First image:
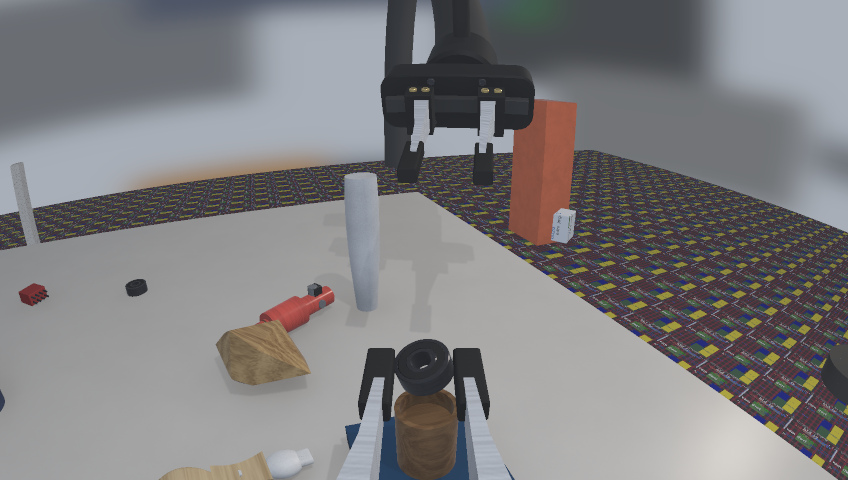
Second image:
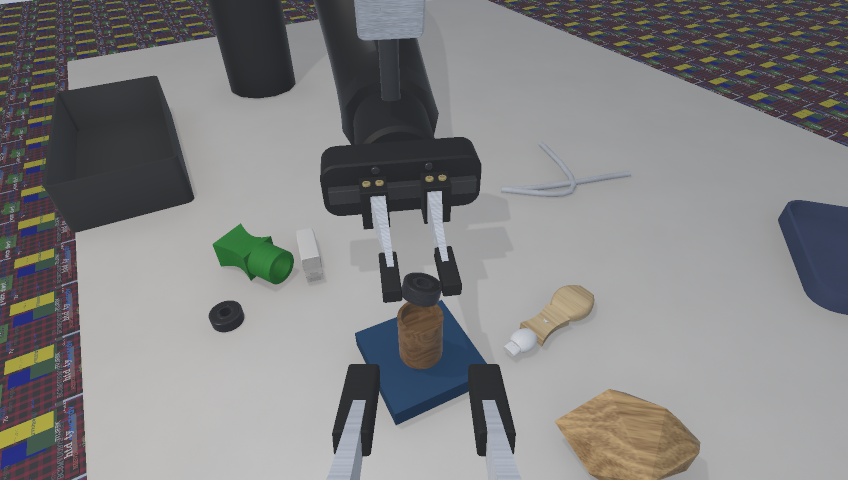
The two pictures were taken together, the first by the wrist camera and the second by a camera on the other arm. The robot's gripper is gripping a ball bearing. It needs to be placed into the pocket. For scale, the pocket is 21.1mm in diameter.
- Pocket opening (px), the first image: (426, 406)
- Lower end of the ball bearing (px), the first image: (426, 373)
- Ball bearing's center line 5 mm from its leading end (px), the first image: (423, 364)
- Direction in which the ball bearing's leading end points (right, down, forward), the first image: [0.26, 0.80, 0.53]
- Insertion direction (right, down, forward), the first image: [0.00, 0.93, 0.35]
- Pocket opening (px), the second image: (420, 316)
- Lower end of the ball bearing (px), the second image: (419, 295)
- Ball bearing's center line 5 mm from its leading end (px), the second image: (422, 287)
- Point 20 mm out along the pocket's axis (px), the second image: (419, 290)
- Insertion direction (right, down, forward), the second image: [0.01, 0.76, 0.65]
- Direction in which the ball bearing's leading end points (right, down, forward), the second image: [-0.23, 0.88, 0.43]
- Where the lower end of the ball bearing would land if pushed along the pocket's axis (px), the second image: (420, 316)
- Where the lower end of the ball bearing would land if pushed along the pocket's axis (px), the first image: (426, 406)
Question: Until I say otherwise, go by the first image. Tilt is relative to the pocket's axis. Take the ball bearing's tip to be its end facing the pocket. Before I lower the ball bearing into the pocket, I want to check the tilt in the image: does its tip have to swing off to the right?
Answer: No
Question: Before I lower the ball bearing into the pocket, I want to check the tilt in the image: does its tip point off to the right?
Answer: Yes
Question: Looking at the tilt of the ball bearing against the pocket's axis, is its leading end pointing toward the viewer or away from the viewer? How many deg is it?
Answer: 13 deg away
